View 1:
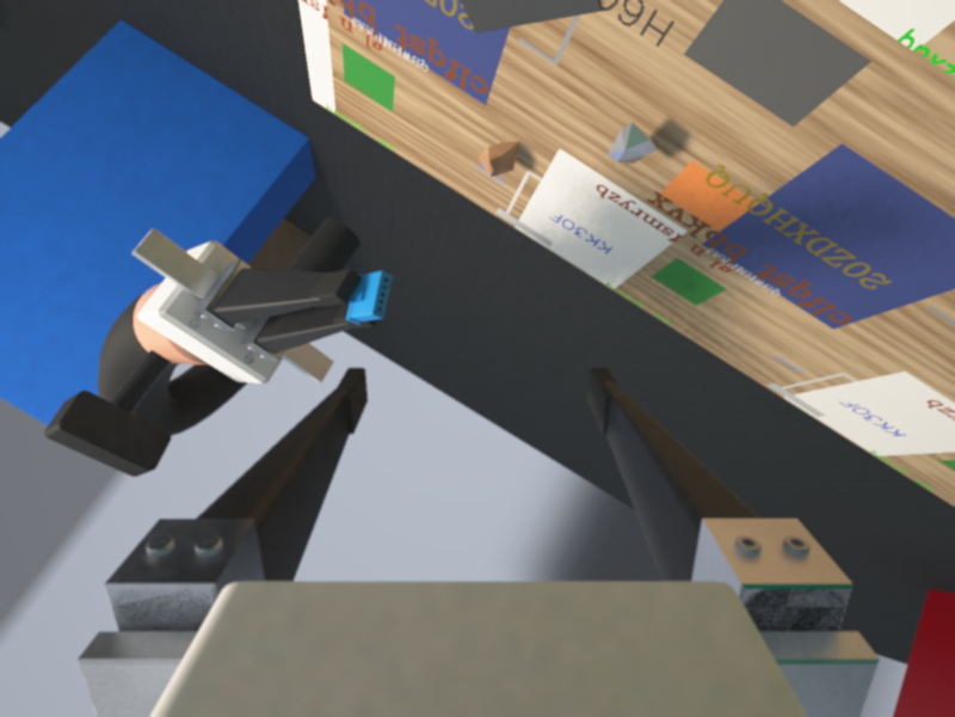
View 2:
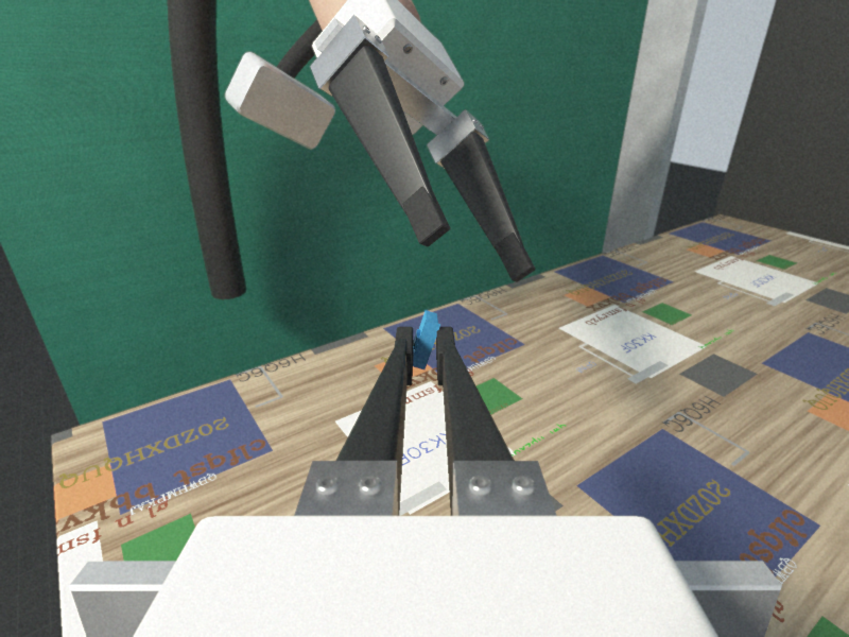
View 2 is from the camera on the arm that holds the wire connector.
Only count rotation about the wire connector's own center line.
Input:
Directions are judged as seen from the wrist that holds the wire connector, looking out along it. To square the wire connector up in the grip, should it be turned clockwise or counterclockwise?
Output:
Counterclockwise

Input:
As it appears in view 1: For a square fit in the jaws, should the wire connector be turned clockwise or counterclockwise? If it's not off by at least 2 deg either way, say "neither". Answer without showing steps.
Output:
Clockwise
